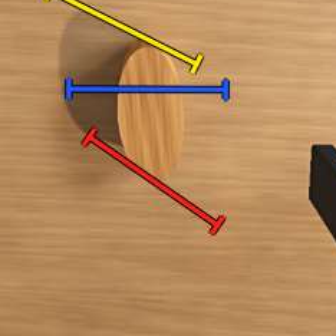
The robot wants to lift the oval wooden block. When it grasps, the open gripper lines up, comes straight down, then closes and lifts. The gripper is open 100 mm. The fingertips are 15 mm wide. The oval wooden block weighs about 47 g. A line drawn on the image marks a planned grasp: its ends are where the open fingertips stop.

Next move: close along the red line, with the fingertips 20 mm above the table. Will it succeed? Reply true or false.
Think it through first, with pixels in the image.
Open fingertips: (89, 136) and (217, 225)
Way in: clear.
The fingers overlap it by 11 mm from their tips.
They only catch its edge, so the first finger pushes it aside.
Answer: false
